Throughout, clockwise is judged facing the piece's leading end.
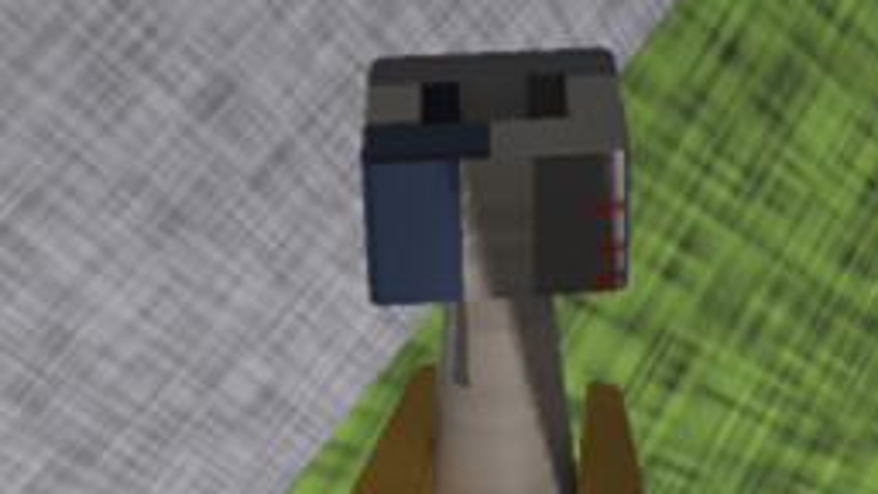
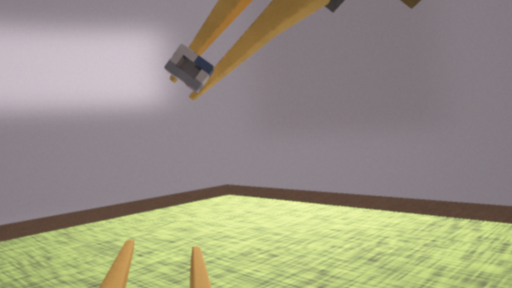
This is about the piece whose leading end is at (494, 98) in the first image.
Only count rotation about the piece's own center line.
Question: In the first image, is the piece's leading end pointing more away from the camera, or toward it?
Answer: toward

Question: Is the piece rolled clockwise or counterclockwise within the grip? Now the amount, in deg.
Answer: counterclockwise, 7 degrees
